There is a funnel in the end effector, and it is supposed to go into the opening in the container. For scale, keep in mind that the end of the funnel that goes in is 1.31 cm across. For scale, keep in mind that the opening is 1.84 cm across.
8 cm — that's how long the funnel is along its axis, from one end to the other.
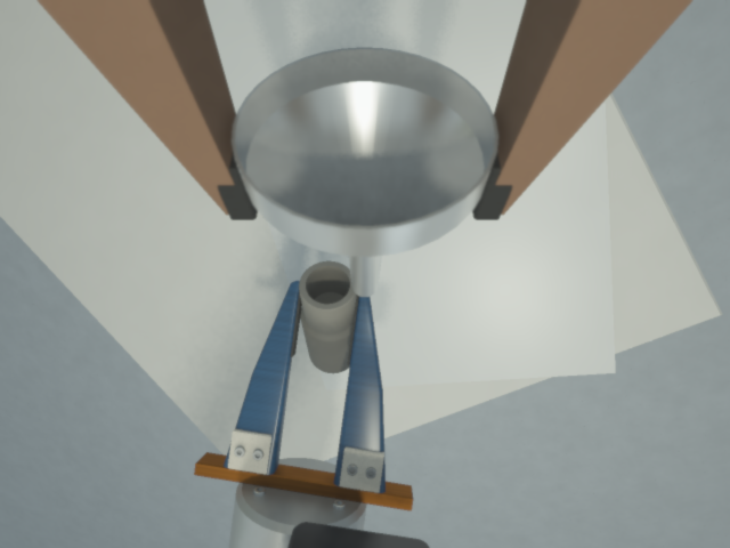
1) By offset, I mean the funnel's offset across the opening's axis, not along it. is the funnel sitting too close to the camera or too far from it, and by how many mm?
too close to the camera, 2.2 mm

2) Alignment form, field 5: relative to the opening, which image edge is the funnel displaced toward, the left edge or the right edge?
Right edge

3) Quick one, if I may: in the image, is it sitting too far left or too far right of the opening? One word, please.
right

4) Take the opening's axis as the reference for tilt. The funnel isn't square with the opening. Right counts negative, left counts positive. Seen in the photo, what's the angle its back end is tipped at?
2°

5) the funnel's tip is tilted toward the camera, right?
no

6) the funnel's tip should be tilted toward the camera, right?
yes

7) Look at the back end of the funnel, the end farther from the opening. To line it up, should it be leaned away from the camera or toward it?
Away
